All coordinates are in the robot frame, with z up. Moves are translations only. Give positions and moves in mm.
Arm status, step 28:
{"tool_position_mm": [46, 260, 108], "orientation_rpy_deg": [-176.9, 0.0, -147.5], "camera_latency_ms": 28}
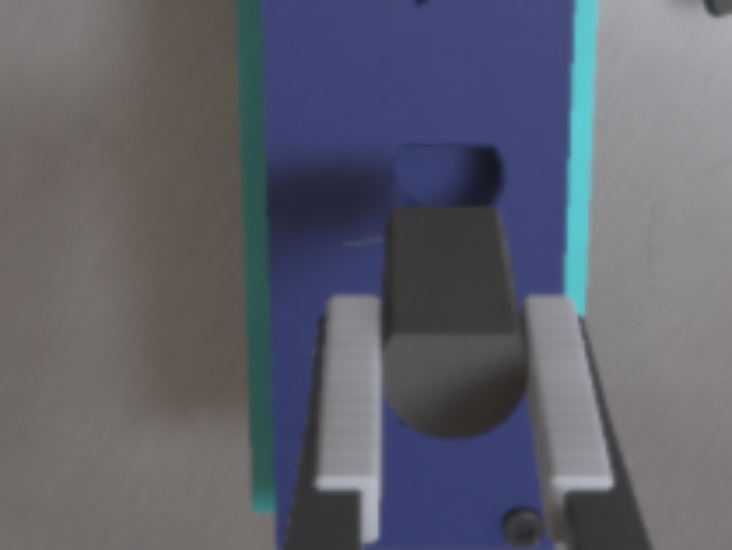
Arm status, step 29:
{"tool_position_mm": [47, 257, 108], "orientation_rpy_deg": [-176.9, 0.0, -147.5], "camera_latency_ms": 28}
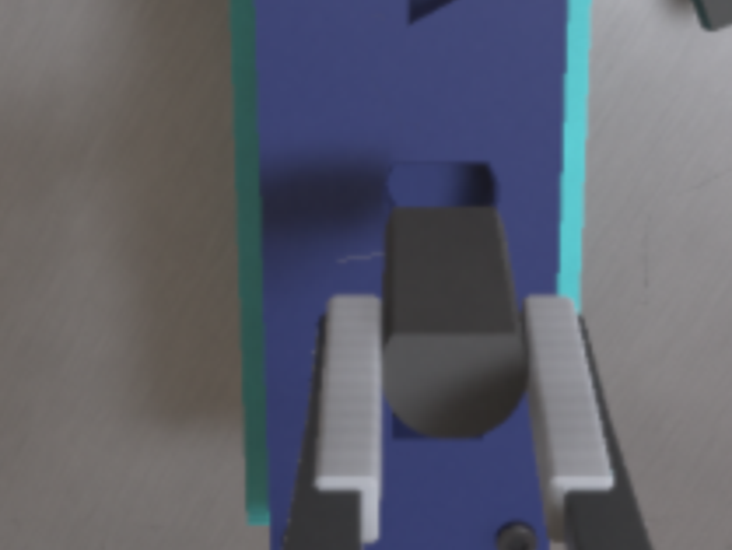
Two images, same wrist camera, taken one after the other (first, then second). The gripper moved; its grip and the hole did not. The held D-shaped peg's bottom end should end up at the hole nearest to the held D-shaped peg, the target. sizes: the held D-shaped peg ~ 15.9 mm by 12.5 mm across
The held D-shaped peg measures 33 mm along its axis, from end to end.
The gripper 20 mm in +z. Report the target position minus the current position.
[0, 0, 20]
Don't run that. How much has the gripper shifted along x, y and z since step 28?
[1, -3, 0]
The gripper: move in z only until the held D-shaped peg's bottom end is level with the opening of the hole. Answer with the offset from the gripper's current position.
[0, 0, -25]
